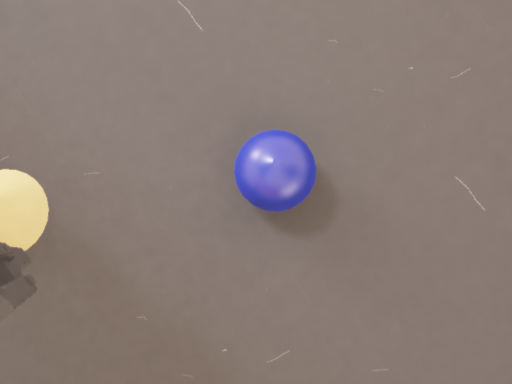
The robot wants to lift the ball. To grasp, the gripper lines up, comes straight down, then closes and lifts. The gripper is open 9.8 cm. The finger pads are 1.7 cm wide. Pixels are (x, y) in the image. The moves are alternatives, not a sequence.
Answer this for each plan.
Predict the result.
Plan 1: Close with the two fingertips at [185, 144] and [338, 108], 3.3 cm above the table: A finger catches its edge, and pushes it aside.
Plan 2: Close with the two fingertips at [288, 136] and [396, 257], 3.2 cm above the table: A finger hits the ball on the way in.
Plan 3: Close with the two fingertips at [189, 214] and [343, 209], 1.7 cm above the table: A finger catches its edge, and pushes it aside.
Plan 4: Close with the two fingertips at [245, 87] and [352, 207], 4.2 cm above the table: It slips out of the fingers as they lift.
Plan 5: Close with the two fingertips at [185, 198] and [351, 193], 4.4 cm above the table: It slips out of the fingers as they lift.
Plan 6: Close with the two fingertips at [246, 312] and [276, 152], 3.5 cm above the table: A finger hits the ball on the way in.
